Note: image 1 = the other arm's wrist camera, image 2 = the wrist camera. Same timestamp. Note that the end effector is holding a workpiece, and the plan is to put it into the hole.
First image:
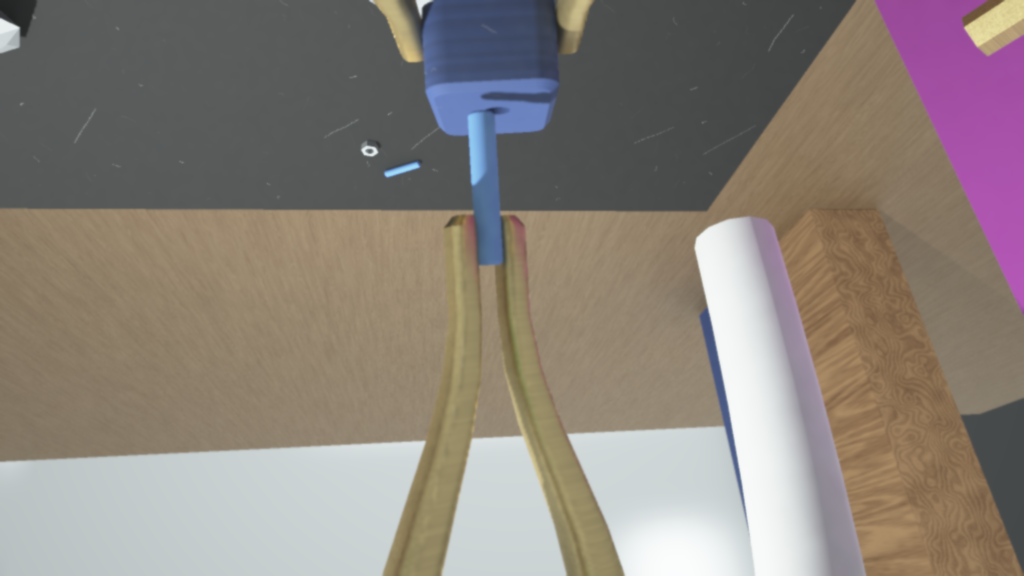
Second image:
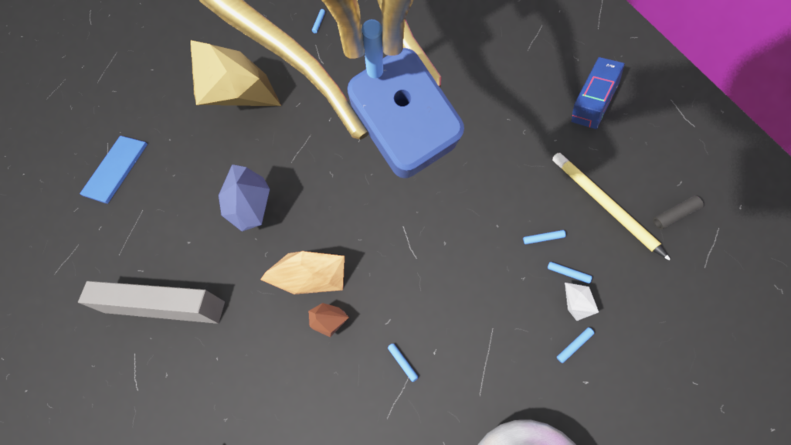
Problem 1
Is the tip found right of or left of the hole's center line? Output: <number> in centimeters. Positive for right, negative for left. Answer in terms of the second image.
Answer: -0.80
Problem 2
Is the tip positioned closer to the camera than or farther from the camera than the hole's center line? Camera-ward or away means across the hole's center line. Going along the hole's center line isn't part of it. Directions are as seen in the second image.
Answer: farther
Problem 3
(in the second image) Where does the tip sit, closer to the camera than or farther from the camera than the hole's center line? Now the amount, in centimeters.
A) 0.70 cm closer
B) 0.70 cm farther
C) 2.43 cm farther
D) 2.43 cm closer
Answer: B
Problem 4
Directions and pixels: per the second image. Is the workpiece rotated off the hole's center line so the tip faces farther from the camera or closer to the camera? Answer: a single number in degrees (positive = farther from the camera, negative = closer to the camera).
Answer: 0
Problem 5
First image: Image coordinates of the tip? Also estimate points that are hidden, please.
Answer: (481, 113)
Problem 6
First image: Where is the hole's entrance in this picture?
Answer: (496, 110)
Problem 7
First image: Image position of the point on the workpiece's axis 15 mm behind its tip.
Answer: (485, 197)
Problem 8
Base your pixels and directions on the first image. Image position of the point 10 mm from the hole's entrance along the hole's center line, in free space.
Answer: (499, 162)
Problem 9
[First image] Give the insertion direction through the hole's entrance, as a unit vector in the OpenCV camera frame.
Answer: [-0.06, -1.00, 0.01]
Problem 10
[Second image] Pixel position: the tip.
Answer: (375, 70)
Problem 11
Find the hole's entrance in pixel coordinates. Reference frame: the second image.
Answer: (402, 98)
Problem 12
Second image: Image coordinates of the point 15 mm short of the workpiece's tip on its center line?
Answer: (373, 49)
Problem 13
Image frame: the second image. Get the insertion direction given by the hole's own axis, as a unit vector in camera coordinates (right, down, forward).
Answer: [-0.01, 0.07, 1.00]
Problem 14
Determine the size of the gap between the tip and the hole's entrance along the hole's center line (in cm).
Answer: 0.31
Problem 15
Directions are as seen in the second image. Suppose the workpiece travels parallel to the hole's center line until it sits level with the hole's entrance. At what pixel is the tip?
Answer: (375, 74)
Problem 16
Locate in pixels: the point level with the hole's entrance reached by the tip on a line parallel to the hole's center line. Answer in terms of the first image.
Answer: (480, 95)
